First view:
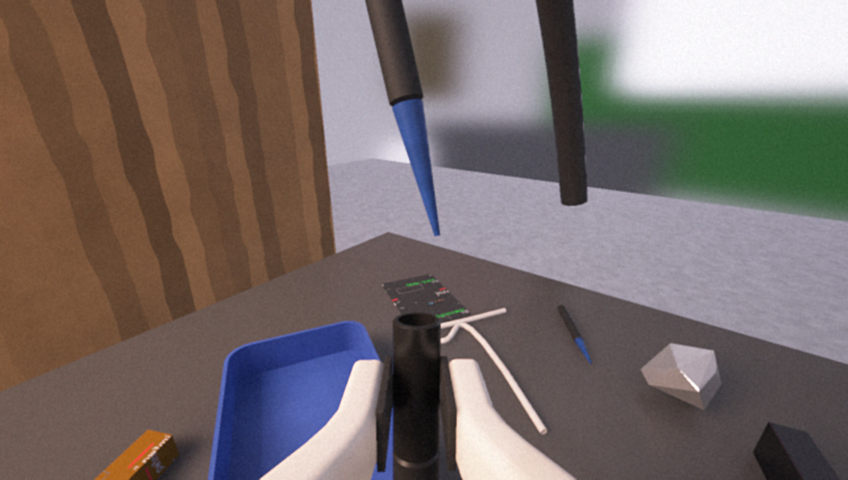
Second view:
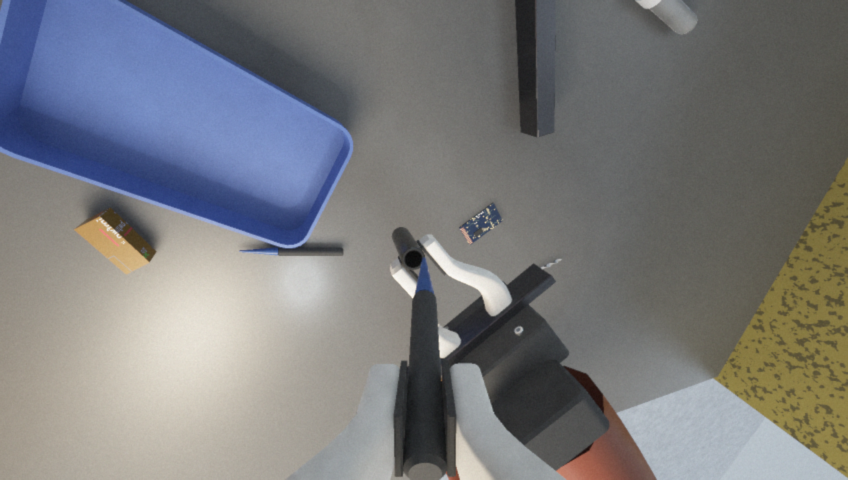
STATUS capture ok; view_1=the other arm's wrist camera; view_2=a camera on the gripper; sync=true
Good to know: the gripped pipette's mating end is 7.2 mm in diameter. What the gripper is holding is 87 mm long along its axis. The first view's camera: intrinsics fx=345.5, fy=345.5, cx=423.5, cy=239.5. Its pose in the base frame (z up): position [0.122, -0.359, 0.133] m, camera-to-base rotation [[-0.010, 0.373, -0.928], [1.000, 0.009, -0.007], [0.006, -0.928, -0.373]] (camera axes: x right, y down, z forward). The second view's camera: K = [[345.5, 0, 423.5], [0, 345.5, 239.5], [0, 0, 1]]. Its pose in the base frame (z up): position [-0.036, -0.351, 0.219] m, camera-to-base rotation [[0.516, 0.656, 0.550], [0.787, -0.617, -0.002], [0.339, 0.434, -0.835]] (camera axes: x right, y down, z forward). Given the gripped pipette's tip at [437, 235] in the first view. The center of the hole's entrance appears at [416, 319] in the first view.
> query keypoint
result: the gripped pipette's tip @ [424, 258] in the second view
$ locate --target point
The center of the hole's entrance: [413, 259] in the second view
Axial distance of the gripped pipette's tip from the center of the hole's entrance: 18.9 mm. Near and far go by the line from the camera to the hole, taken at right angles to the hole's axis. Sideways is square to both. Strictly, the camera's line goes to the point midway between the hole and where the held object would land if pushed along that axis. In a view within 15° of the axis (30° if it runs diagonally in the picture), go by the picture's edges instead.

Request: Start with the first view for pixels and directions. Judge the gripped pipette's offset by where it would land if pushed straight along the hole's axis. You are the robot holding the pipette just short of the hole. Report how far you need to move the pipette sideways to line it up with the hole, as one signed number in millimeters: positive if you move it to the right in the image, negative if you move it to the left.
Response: -4.6 mm
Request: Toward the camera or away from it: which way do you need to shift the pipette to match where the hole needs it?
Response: Toward
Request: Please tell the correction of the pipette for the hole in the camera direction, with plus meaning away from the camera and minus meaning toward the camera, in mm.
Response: -3.8 mm
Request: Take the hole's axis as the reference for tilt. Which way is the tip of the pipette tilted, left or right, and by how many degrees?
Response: Right, 14 degrees
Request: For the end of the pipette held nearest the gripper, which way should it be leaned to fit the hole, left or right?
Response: right
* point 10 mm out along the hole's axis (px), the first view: [417, 276]
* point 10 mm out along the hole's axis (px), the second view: [417, 265]
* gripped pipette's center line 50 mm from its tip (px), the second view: [424, 337]
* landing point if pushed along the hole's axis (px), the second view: [416, 246]
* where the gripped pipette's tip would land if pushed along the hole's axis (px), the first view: [436, 314]
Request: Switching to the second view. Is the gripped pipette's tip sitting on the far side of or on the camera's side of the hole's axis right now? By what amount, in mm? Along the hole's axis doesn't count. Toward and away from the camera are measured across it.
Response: camera's side, 4.4 mm
